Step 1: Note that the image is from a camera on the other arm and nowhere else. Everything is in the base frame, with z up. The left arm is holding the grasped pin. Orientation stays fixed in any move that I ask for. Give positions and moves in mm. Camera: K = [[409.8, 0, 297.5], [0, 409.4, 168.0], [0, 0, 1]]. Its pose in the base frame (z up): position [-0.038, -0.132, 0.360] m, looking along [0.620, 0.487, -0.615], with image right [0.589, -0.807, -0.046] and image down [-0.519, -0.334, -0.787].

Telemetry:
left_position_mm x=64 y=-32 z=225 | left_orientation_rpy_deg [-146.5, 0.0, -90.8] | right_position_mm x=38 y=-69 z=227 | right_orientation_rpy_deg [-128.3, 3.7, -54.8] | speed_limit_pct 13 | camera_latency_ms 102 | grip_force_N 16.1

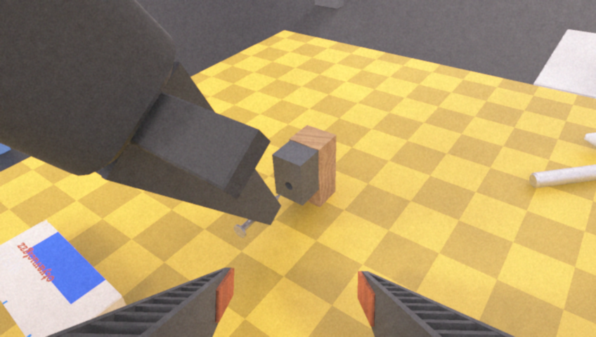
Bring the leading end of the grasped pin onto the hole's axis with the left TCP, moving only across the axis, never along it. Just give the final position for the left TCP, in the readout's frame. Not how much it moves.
x=64 y=-32 z=225

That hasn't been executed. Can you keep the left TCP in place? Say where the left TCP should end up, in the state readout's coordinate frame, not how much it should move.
x=64 y=-32 z=225
